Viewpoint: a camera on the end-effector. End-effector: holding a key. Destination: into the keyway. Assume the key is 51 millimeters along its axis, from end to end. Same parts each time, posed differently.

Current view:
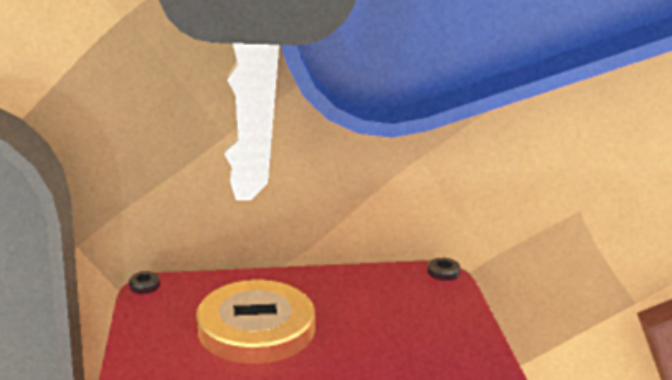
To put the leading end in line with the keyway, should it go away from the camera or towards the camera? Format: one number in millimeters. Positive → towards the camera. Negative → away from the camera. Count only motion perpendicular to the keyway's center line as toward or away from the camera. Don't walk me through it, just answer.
-6

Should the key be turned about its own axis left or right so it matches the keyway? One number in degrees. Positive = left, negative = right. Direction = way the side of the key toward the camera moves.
1

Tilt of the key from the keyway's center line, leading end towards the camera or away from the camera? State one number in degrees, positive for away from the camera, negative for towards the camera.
-1

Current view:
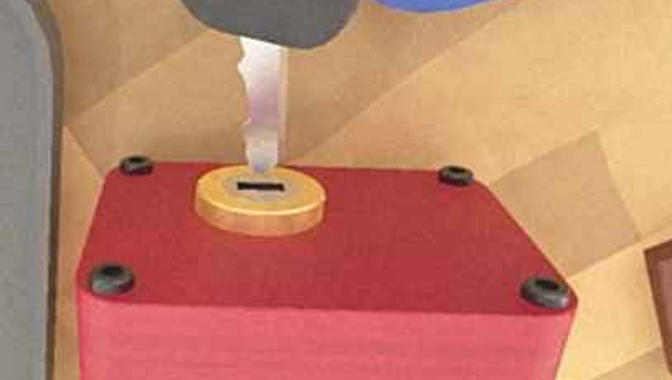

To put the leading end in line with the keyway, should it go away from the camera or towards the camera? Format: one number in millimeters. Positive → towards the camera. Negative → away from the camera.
2

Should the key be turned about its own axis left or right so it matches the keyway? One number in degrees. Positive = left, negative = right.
-30

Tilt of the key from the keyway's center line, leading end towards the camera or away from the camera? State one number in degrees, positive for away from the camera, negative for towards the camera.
17

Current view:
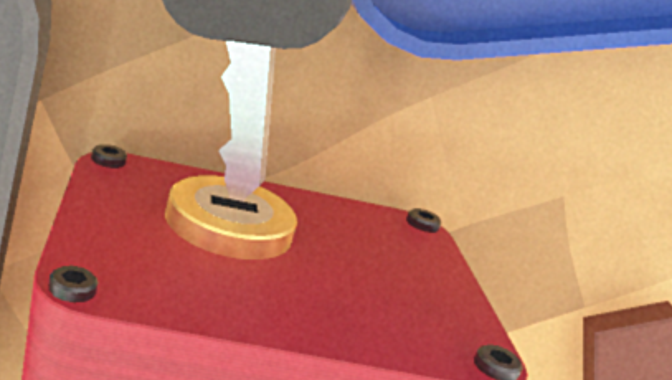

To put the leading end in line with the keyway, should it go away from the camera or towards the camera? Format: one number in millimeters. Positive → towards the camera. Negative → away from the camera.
-3

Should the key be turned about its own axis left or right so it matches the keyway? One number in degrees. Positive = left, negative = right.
-23

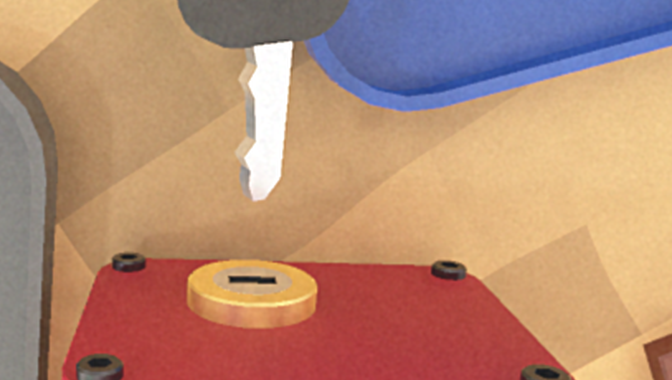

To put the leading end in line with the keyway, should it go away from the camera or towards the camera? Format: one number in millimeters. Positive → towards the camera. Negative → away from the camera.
-1

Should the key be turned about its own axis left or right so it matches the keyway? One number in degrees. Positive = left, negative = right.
32

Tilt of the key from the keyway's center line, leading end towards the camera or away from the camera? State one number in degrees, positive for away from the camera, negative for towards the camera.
10

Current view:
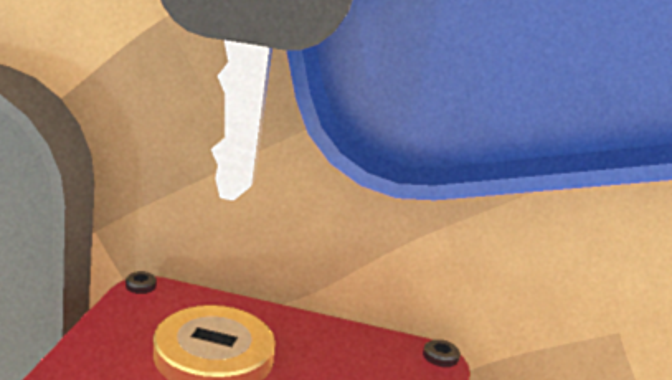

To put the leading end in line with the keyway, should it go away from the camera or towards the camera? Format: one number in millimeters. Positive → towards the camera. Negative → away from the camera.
0

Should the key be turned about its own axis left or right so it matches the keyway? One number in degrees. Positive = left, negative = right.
4

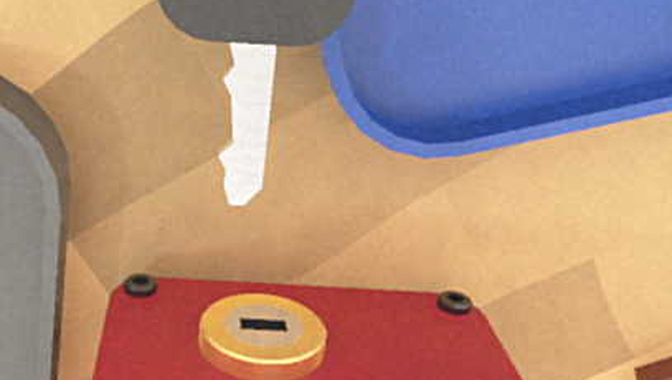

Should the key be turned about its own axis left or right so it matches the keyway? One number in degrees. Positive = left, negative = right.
0

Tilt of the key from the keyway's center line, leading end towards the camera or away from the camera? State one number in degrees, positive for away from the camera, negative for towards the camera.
-2
